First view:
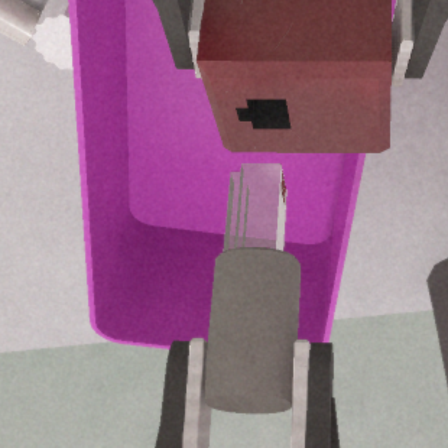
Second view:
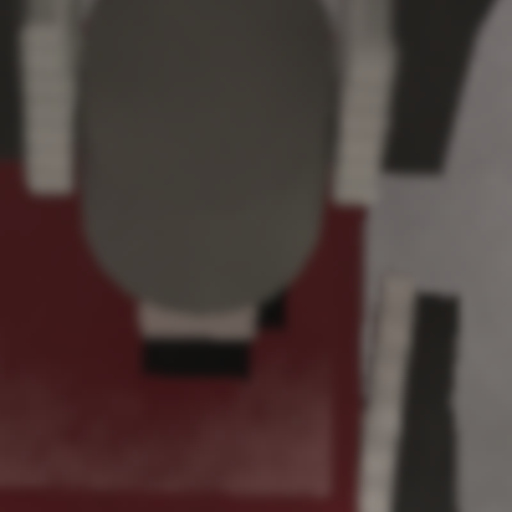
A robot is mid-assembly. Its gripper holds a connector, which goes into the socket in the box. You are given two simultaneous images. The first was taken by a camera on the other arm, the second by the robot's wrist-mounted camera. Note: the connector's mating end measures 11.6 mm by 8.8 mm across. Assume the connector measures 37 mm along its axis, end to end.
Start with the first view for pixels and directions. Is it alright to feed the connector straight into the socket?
Yes. It's lined up and straight, so push it straight in.
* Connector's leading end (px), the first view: (264, 176)
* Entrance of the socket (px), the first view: (269, 114)
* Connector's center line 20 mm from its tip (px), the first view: (256, 292)
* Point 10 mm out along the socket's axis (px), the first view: (265, 166)
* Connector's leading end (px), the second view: (200, 243)
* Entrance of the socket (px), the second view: (199, 286)
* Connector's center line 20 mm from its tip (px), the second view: (204, 158)
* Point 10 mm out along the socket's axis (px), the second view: (200, 250)
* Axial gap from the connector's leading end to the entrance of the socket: 11.8 mm
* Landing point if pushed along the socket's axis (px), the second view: (199, 286)
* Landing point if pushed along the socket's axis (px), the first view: (269, 114)

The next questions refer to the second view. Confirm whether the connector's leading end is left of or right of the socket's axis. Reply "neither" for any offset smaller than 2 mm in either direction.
neither
